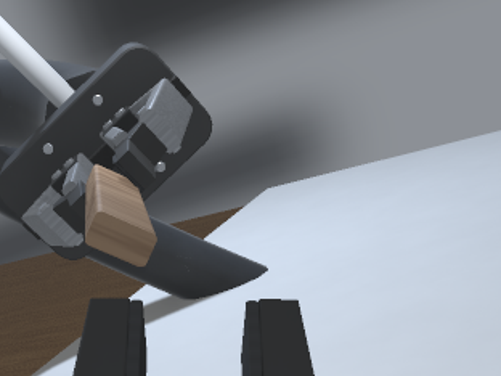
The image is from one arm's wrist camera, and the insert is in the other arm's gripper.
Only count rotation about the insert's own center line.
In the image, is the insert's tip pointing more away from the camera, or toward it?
toward
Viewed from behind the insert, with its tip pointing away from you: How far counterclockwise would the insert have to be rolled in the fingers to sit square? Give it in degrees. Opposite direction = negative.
22
